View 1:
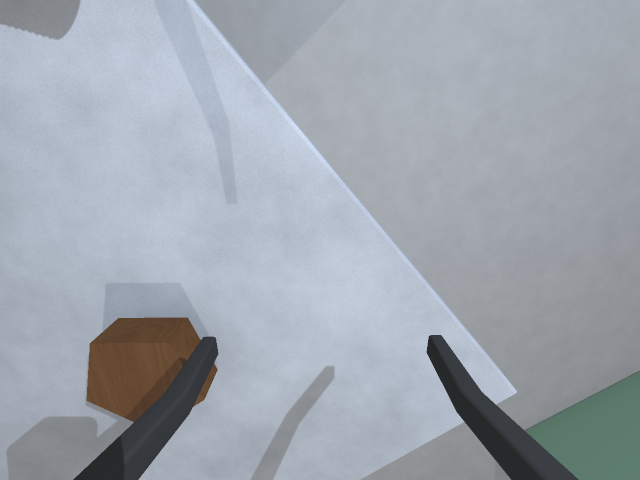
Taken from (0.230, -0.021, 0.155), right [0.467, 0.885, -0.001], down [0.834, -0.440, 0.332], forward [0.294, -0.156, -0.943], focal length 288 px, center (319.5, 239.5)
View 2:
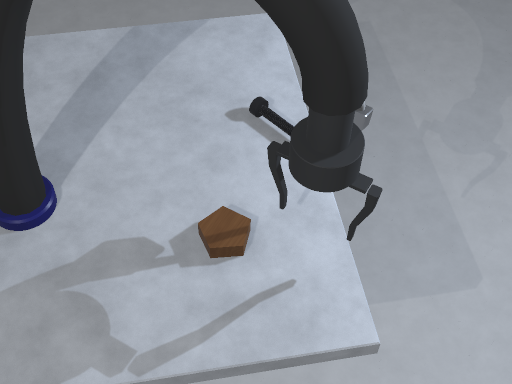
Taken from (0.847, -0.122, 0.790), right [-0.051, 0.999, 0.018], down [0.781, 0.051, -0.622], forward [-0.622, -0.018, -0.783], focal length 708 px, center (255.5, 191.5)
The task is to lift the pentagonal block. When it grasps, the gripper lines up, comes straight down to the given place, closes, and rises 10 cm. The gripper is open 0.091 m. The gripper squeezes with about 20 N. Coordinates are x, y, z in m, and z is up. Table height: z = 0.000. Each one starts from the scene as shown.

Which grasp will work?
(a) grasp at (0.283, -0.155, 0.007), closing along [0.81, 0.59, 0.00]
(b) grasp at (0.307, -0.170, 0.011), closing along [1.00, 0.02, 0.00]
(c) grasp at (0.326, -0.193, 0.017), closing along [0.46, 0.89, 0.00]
(b)

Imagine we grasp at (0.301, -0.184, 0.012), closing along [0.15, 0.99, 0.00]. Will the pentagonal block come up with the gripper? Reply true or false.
true

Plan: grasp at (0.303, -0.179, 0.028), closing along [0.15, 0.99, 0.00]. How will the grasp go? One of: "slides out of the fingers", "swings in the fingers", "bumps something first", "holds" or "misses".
misses
